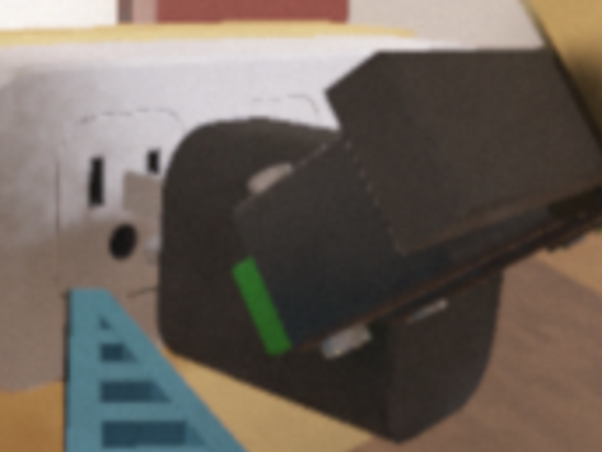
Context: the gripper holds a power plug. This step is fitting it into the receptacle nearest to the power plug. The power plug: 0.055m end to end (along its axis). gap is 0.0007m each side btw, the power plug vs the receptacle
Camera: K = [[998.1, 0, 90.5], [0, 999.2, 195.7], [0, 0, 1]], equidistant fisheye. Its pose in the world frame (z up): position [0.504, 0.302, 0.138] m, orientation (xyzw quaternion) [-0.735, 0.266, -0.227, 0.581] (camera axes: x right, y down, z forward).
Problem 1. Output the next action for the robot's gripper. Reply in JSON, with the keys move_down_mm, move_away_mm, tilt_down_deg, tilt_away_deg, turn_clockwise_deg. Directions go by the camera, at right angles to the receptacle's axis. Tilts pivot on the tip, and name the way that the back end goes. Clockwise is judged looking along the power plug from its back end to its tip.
{"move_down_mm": 0.1, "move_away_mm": 0.0, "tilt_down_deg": 0, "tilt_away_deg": 0, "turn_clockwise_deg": 0}
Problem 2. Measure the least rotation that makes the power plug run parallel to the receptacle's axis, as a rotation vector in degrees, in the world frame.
[0, 0, 0]
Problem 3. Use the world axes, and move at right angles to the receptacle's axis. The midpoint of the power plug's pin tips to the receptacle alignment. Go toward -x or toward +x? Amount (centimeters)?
0.00 cm
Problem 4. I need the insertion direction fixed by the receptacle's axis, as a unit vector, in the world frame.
[0.00, 1.00, 0.00]
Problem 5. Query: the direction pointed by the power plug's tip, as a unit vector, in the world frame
[0.00, 1.00, 0.01]
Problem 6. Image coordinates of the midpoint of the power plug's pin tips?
(152, 214)
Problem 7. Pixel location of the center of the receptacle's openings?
(124, 207)
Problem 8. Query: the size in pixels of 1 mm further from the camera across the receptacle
4.3
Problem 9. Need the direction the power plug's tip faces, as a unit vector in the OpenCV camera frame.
[-0.66, -0.19, 0.73]
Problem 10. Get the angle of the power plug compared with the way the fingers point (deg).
37.1°
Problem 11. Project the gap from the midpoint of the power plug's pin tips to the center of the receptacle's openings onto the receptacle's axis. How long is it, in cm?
0.66 cm
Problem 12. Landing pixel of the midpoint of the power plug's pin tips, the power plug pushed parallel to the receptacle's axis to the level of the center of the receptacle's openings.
(124, 207)
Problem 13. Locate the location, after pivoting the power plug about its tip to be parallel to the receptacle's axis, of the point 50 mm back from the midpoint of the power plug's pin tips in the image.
(420, 290)
